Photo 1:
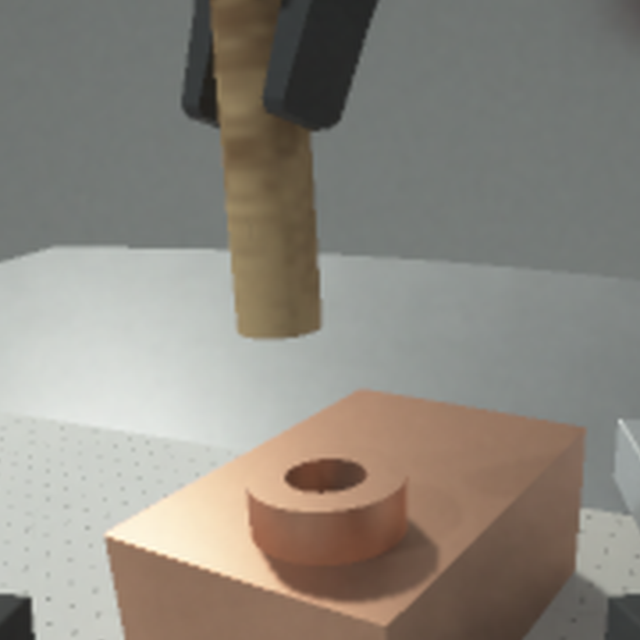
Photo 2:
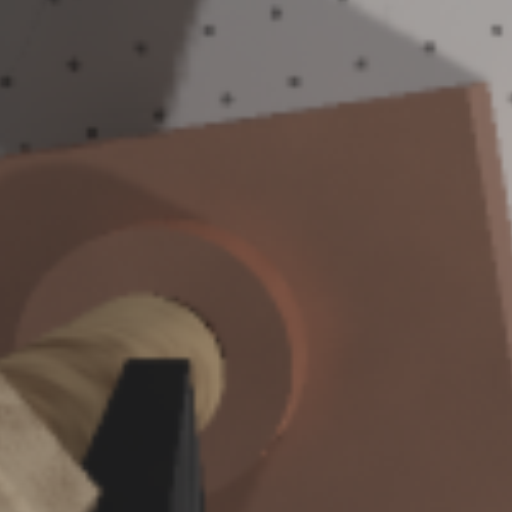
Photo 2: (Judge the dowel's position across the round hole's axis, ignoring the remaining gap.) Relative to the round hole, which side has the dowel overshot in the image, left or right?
Right
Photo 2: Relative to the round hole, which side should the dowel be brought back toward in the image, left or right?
Left
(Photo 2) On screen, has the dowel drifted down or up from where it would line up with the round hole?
Up
